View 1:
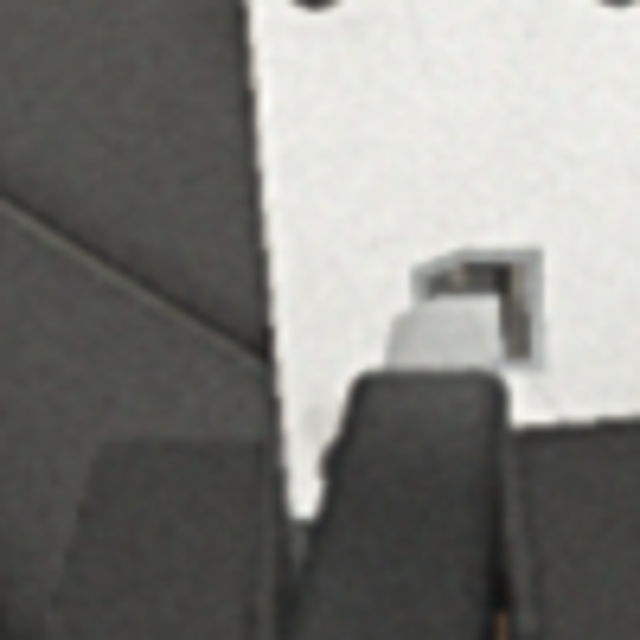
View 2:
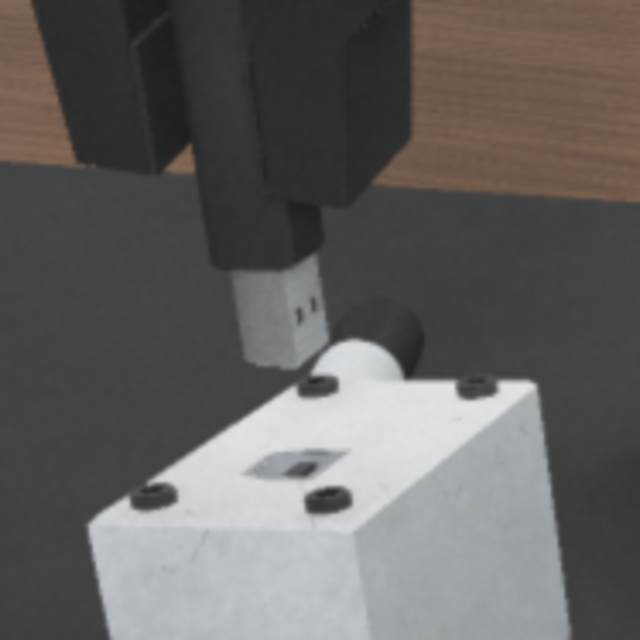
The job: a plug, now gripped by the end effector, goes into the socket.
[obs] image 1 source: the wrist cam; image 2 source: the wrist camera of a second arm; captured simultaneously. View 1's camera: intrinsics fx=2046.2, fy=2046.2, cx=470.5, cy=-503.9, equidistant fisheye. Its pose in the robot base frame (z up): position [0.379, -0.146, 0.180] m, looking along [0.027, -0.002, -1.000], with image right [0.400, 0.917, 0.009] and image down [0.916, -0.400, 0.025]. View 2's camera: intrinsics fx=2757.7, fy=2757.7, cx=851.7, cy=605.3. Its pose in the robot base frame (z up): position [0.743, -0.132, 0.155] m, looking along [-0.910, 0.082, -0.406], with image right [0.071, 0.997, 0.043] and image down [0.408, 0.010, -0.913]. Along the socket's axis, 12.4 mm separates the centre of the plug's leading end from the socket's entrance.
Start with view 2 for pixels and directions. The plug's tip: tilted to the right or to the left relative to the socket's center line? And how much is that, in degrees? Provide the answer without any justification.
0°
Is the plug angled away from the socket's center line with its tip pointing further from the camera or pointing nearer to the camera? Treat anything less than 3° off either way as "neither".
Further
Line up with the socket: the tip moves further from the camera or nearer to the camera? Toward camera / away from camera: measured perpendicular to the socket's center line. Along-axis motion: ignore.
Nearer
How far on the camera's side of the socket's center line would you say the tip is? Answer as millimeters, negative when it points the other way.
-2.7
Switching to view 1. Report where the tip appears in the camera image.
(448, 347)
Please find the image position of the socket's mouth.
(478, 312)
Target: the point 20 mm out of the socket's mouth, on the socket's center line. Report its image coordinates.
(441, 433)
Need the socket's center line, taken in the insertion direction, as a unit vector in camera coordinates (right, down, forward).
[0.13, -0.03, 0.99]
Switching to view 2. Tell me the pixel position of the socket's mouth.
(293, 464)
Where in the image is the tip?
(285, 354)
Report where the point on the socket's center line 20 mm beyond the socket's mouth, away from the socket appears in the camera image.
(265, 298)
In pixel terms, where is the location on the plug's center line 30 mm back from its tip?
(244, 101)
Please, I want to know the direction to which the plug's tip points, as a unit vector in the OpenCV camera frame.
[0.06, 0.89, 0.44]
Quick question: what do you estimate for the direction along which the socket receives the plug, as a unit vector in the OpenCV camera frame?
[0.09, 0.93, 0.37]
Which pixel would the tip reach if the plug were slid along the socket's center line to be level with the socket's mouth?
(302, 456)
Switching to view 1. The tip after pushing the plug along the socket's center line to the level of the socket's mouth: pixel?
(471, 277)
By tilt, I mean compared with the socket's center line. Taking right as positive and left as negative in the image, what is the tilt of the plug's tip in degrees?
-4°
